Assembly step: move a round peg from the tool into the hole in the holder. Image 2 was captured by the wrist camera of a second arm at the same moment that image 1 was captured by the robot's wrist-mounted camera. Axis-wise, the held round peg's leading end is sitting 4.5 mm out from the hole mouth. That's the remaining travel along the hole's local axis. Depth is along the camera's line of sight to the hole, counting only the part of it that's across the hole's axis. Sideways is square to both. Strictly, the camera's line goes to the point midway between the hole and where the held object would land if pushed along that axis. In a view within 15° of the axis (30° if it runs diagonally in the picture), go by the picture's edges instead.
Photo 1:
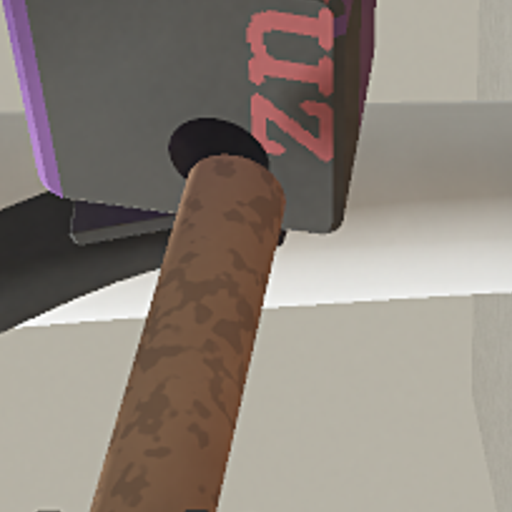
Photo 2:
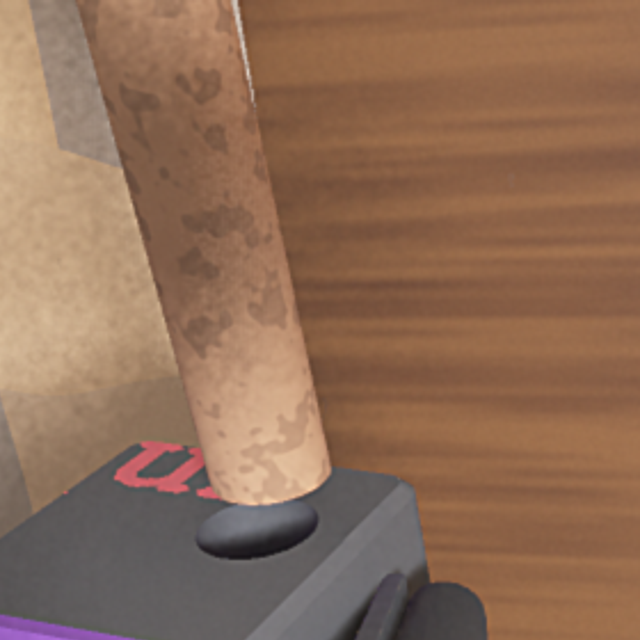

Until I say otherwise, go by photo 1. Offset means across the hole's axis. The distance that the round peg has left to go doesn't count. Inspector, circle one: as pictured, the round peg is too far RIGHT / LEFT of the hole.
Right
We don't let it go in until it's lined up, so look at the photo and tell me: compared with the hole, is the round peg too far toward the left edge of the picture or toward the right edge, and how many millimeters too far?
Toward the right edge, 2.8 mm
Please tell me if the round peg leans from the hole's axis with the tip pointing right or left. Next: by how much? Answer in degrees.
0°
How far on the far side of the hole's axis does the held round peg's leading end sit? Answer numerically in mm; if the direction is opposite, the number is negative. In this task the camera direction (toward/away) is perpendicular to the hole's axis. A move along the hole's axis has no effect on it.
0.3
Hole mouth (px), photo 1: (219, 159)
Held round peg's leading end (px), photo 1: (236, 193)
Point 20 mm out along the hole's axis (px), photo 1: (187, 275)
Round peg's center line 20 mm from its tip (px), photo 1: (205, 314)
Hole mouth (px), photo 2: (257, 527)
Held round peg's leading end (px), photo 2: (271, 475)
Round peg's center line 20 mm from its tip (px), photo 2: (221, 271)
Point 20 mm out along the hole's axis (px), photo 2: (206, 331)
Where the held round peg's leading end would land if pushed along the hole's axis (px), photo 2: (281, 515)
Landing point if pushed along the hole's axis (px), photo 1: (243, 169)
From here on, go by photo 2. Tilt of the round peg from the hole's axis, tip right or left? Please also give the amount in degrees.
0°
